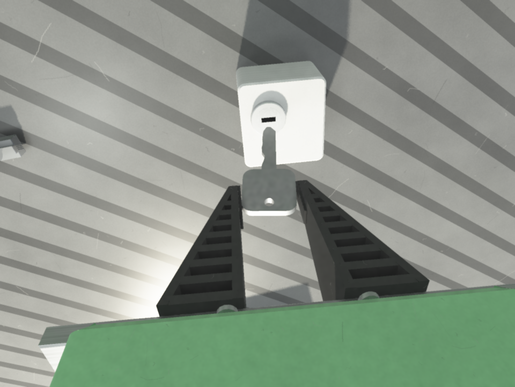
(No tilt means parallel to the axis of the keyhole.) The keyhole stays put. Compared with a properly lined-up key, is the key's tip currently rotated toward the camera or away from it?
The tip is rotated 16° toward the camera.
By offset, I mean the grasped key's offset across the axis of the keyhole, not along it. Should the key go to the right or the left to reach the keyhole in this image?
The right
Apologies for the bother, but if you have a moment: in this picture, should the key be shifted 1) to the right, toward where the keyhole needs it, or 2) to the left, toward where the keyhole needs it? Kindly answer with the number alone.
1
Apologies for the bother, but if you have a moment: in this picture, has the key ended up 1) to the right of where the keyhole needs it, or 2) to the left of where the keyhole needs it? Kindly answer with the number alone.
2
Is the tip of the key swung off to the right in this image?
Yes.
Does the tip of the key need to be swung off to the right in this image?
No.
